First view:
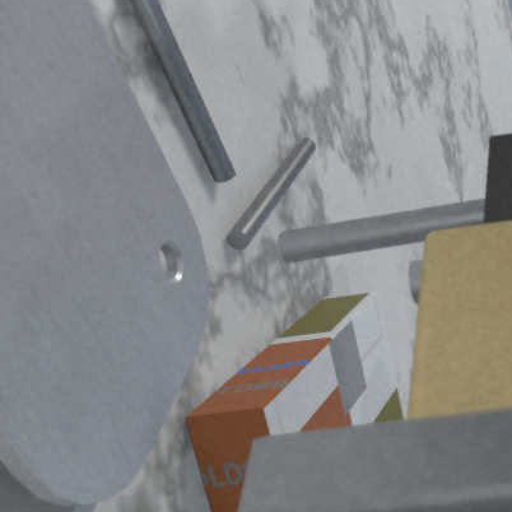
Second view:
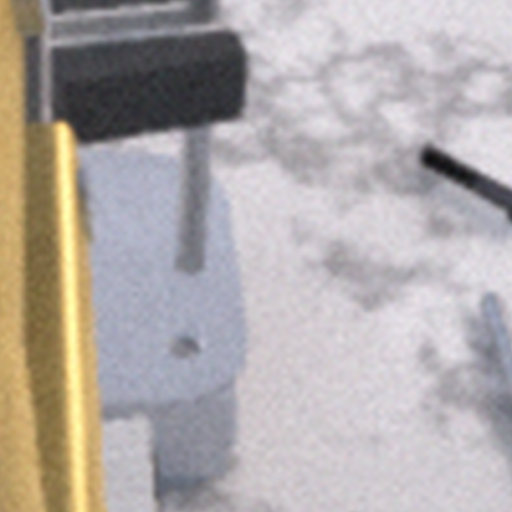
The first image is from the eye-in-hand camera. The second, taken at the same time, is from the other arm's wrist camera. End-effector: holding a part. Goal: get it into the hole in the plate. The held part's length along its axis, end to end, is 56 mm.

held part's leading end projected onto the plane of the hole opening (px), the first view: (171, 262)
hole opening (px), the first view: (171, 261)
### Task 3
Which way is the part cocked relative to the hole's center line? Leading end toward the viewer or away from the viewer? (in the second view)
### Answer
toward
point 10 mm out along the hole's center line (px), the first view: (237, 253)
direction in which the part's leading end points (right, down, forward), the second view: [-0.03, 0.74, 0.67]
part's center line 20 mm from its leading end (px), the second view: (195, 159)
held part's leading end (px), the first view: (285, 247)
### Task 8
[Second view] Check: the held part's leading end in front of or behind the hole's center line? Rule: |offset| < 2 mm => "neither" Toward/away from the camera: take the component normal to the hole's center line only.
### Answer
neither
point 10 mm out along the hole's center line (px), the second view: (187, 300)
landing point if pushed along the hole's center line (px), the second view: (183, 345)
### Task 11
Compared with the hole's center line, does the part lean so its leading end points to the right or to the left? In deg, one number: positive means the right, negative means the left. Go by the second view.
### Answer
1.0
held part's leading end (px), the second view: (189, 265)
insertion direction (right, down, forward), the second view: [-0.04, 0.71, 0.70]
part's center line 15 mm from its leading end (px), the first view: (384, 231)
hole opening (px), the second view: (184, 345)
